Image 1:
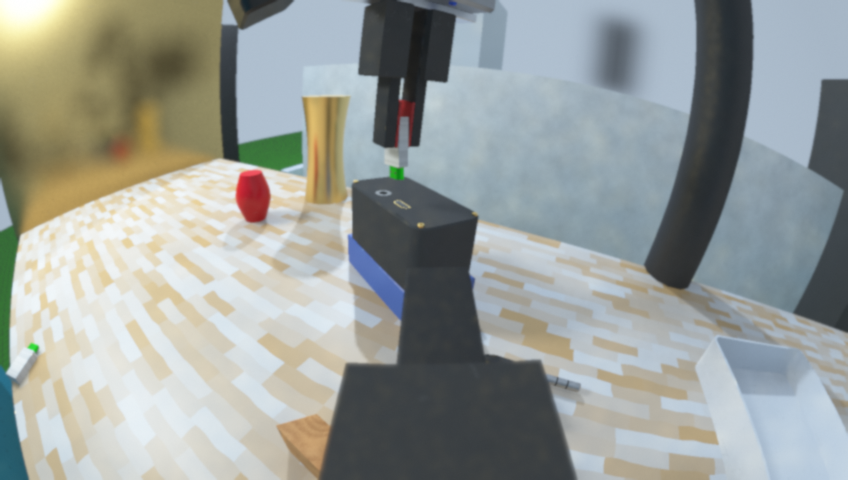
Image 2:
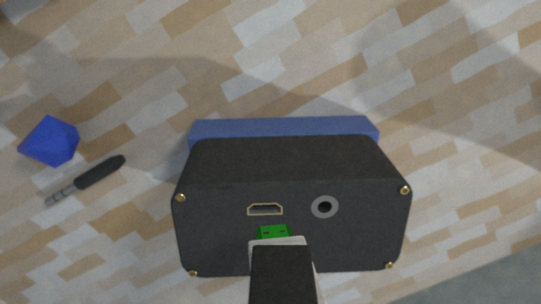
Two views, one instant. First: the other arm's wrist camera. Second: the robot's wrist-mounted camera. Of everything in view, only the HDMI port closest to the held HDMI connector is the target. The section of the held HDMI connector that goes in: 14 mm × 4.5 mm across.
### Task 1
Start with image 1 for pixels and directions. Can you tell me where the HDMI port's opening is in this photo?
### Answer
(401, 204)

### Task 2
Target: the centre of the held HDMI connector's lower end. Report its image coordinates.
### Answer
(395, 178)

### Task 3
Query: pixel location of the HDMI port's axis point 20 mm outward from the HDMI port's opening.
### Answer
(403, 177)

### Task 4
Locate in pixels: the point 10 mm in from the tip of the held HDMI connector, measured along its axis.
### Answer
(395, 163)

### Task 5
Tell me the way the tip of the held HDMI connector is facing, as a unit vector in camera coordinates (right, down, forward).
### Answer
[-0.02, 0.92, 0.38]

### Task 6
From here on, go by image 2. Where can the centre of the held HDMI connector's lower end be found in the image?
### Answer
(272, 229)

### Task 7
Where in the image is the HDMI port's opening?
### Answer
(264, 209)

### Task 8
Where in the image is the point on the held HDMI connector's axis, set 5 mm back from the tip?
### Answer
(274, 238)

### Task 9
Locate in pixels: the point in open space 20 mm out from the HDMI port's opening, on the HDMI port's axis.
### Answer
(266, 239)

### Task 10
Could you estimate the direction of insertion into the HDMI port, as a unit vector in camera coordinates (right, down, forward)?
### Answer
[-0.04, -0.45, 0.89]

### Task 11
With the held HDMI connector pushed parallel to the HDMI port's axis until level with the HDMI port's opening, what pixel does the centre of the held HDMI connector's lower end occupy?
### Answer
(270, 201)

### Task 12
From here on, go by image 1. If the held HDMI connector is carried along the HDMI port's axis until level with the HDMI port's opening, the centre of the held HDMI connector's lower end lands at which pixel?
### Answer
(394, 204)

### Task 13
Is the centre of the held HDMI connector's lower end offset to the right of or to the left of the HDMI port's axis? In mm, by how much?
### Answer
4.8 mm left

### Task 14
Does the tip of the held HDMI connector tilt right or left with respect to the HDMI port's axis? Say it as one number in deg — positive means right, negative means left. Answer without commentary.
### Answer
3

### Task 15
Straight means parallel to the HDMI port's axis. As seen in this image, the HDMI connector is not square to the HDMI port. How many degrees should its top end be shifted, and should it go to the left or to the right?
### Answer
3 degrees, to the right

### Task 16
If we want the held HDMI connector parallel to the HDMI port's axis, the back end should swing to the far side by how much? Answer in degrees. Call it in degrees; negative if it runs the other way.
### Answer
-4

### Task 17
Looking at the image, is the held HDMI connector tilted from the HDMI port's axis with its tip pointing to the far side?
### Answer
no
